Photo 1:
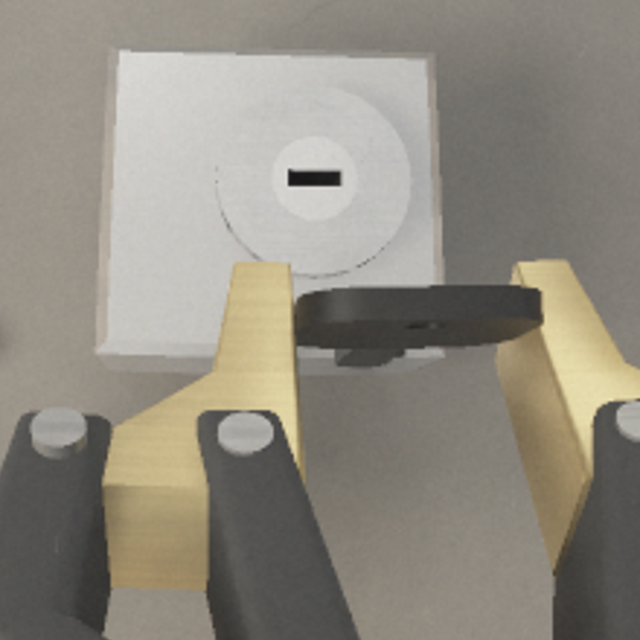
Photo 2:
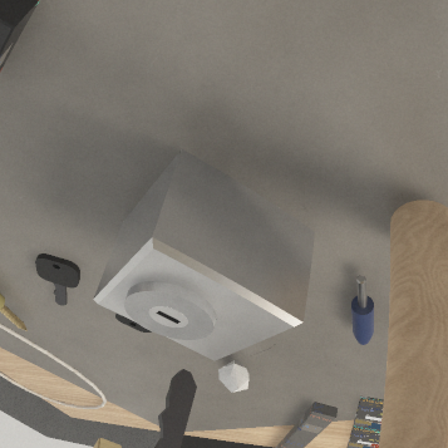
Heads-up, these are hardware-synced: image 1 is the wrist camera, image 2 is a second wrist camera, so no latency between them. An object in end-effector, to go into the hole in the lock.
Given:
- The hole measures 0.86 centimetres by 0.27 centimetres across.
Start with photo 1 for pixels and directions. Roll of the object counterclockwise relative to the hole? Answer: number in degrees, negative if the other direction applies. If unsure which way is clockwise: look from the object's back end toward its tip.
0

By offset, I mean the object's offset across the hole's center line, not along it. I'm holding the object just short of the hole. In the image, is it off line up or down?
down

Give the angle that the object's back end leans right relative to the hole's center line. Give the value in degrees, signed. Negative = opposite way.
-1

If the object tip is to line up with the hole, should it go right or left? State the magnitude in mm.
2.4 mm left

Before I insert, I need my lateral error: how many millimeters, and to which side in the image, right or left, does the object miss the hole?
2.4 mm, right

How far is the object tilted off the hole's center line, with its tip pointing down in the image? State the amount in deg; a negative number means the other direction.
1

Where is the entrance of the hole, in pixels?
(314, 178)

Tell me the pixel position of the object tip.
(361, 359)

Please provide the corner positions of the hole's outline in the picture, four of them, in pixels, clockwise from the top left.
(288, 169), (341, 170), (341, 186), (288, 186)

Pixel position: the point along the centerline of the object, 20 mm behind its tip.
(384, 342)

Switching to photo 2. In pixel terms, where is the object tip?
(185, 371)

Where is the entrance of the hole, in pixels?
(168, 317)

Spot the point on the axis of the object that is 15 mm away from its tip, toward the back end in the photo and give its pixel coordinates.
(169, 426)

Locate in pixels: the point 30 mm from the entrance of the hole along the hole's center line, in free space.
(142, 398)

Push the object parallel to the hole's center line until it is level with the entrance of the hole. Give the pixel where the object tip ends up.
(210, 279)

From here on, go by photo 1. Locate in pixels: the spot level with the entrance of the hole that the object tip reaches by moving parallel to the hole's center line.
(333, 375)

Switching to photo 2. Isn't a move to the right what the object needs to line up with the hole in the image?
No
